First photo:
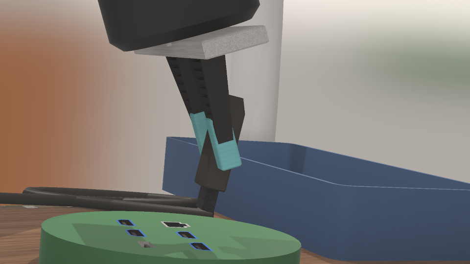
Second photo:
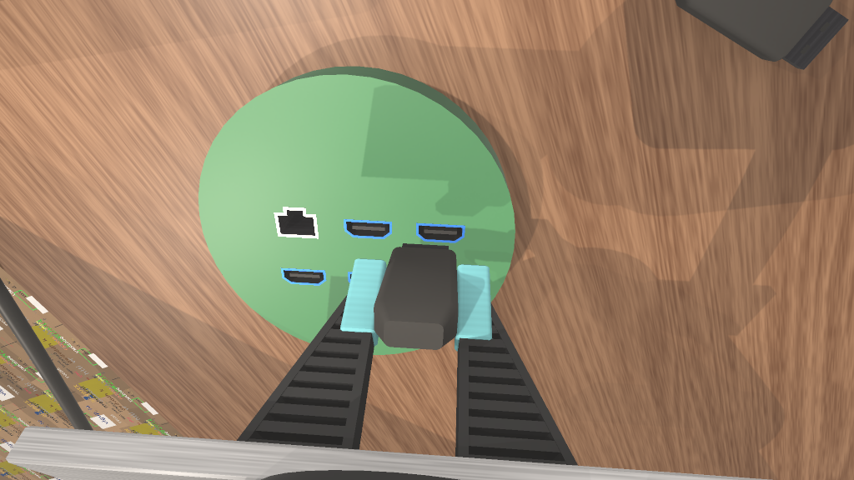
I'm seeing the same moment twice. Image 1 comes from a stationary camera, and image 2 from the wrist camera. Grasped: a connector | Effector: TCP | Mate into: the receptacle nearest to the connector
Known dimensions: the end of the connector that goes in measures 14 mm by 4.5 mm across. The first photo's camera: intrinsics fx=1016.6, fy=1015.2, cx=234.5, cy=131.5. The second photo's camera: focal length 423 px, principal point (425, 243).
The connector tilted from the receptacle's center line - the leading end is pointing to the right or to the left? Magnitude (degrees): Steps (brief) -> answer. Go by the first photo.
Leading end at (203, 208)
30 mm back along its center line: (222, 136)
If it were straight, that would be at (210, 134)
The difference has a component of 12.2 px to the right
At about 2.52 px/mm, that's 12.2 / 2.52 = 4.8 mm
Its rear end leans asin(4.8 / 30) = 9° that way, so its leading end points to the left
So: Left, 9 deg
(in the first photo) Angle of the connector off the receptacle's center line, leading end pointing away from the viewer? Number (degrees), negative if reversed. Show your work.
If it were straight, the connector would be seen about 82° from end-on
It's seen about 84° from end-on
Its rear end leans 84 - 82 = 2° away from the viewer, so its leading end points toward the viewer
So: -2
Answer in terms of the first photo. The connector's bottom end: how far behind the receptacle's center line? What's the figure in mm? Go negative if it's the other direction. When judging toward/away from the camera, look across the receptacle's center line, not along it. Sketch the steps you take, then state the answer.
The first photo: leading end at (203, 208), receptacle at (199, 246)
The second photo: leading end at (425, 251), receptacle at (440, 233)
Let g be the gap along the axis, d the offset away from the first photo's camera, and s the offset to the right in the first photo
s ≈ 0.4 mm
In the first photo it looks 14.9 mm out along the axis: 0.98 g + 0.18 d = 14.9
In the second photo it looks -4.2 mm across the axis (right is positive): -0.97 d + 0.24 s = -4.2
Solving: g = 14.4 mm, d = 4.4 mm
So: 4.4
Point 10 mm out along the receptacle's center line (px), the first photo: (201, 221)
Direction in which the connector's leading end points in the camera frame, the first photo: [-0.25, 0.97, 0.02]
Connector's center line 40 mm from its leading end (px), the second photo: (415, 318)
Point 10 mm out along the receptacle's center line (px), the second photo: (439, 248)
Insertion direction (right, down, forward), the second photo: [0.06, -0.51, 0.86]
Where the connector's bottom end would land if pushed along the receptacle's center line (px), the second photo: (427, 228)
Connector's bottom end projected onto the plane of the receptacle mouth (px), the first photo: (200, 244)
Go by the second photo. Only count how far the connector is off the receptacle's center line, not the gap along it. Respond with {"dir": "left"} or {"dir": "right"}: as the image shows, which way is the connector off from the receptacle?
{"dir": "left"}
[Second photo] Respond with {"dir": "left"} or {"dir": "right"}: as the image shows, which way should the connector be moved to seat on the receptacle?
{"dir": "right"}
